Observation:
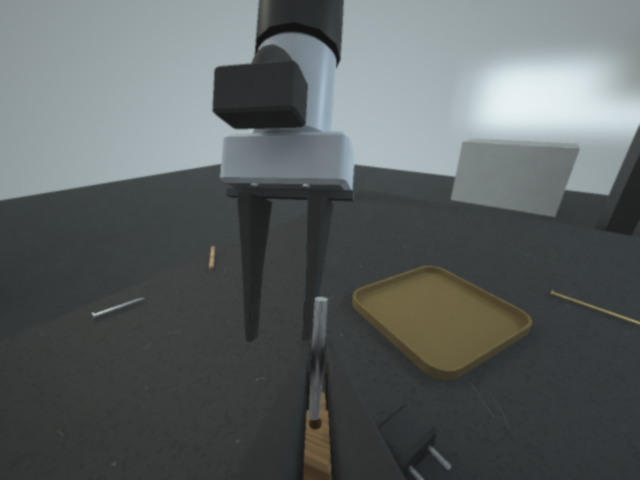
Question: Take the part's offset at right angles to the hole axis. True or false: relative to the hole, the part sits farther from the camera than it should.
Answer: False
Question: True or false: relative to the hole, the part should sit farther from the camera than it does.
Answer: True
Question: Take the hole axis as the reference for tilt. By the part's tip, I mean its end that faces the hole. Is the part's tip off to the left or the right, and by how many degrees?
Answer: The left, 4°
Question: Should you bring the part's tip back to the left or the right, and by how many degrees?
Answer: The right, 4°
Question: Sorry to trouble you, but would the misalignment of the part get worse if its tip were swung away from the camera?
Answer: No
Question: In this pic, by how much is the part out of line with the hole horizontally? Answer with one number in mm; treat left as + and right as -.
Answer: +0.7 mm
